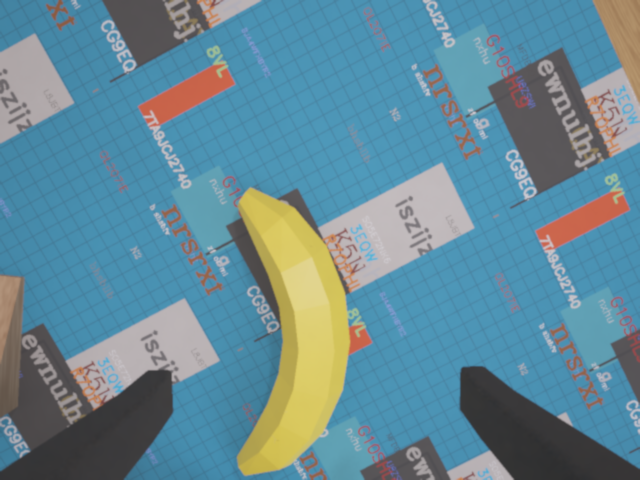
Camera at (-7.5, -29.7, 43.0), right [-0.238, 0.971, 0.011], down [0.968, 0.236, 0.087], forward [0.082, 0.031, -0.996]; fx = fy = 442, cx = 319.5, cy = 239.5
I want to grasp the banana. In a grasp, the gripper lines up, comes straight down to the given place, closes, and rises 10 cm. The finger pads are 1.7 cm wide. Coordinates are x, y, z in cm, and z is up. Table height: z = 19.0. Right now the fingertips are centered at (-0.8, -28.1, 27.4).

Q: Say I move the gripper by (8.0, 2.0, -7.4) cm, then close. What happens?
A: A finger catches its edge, and pushes it aside.

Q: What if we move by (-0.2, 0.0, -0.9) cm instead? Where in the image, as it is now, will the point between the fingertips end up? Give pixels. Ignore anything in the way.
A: (317, 376)

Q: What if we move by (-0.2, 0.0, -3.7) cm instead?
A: (317, 350)
